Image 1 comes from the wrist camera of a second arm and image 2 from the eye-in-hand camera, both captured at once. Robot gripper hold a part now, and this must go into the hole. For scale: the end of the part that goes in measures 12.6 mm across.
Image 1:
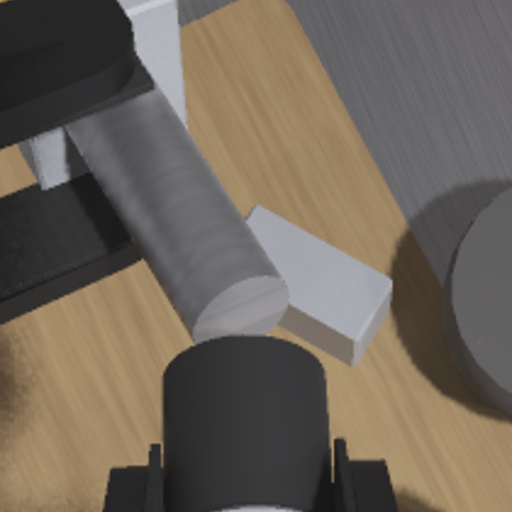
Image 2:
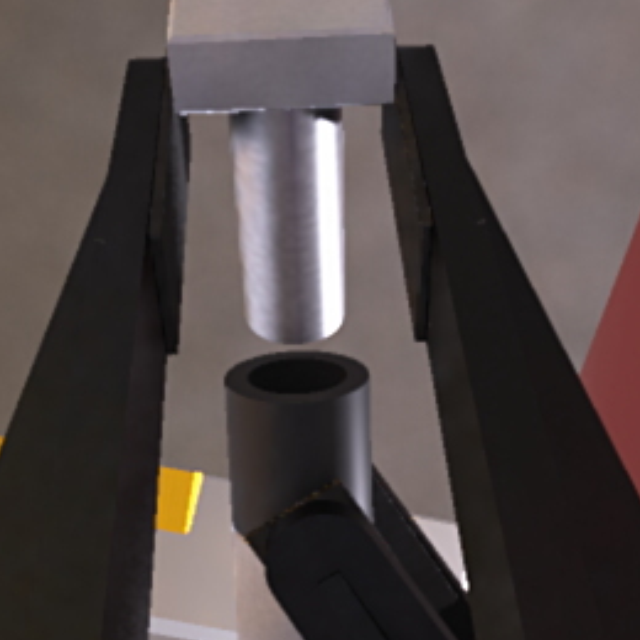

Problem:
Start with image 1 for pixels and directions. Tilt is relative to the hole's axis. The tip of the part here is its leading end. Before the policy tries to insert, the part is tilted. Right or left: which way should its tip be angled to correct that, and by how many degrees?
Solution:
Left, 25 degrees
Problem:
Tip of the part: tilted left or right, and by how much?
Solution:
Right by 25°
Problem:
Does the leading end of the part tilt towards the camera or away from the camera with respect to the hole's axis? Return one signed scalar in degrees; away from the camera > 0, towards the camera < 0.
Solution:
-1
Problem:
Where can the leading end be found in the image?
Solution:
(241, 317)
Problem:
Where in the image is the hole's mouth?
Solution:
(244, 383)
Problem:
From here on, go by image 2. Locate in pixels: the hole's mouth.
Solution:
(297, 375)
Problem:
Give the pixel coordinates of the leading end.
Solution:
(294, 309)
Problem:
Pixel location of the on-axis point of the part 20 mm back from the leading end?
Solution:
(288, 181)
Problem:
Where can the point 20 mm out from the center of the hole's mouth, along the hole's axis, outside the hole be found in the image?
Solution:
(291, 222)
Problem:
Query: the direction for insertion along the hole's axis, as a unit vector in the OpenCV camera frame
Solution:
[0.03, 0.97, 0.25]
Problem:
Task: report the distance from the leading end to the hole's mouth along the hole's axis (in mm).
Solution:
9
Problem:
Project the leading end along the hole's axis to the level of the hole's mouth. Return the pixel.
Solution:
(297, 375)
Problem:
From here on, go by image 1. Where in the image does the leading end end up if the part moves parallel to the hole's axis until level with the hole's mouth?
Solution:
(244, 383)
